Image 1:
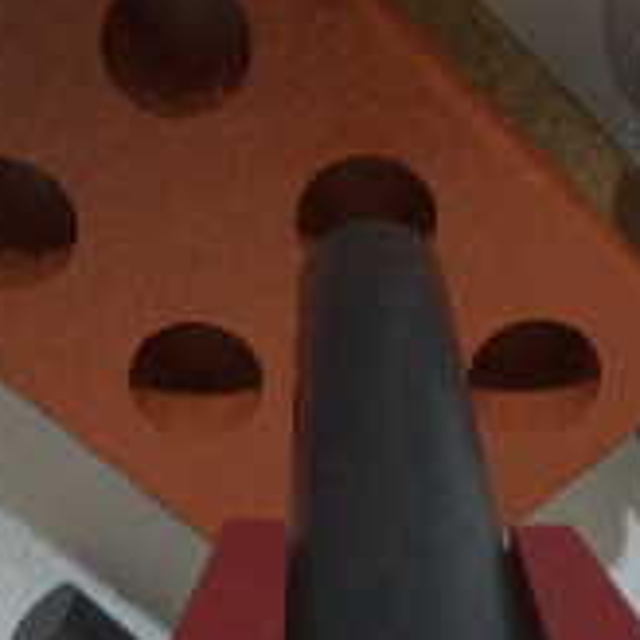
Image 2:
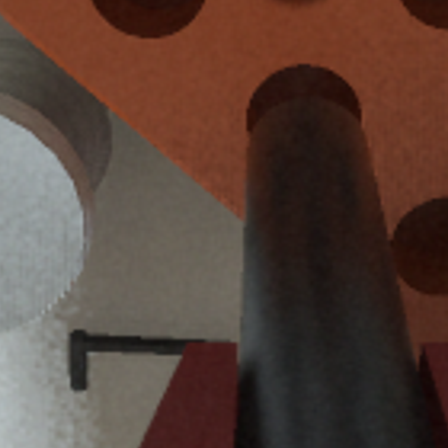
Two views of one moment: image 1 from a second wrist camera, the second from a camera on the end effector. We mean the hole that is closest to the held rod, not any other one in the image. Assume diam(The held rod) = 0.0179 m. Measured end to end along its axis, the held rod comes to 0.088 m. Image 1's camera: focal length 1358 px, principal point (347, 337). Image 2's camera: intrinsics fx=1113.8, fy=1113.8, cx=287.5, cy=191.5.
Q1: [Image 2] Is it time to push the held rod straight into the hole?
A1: No. Tilt the held rod's tail end 2° toward the viewer, pivoting on its tip. Move the held rod 1.0 mm away from the viewer. Then guide it straight in.
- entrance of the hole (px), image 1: (366, 223)
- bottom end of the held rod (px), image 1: (371, 289)
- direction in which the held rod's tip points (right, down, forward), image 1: [-0.02, -0.42, 0.91]
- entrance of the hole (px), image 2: (303, 120)
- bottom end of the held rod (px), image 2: (307, 154)
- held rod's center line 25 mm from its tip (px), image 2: (314, 232)
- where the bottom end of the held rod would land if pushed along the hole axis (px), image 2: (303, 114)
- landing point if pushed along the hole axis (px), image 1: (366, 230)
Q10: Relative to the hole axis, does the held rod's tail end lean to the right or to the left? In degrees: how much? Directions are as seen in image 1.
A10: 0°
